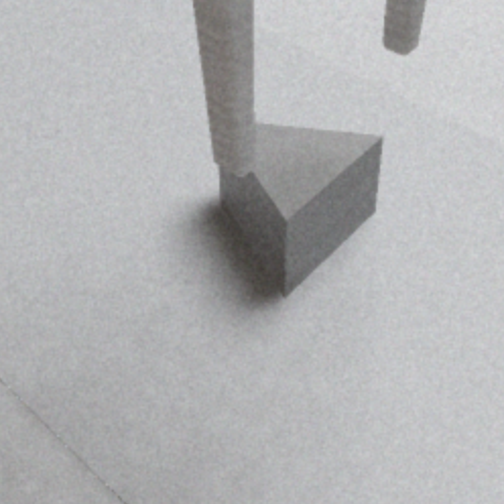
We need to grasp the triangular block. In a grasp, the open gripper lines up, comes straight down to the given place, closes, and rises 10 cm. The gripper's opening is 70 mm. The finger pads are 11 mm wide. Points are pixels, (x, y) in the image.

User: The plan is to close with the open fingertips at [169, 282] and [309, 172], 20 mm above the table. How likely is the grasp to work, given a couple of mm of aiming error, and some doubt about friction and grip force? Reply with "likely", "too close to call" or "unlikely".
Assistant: unlikely
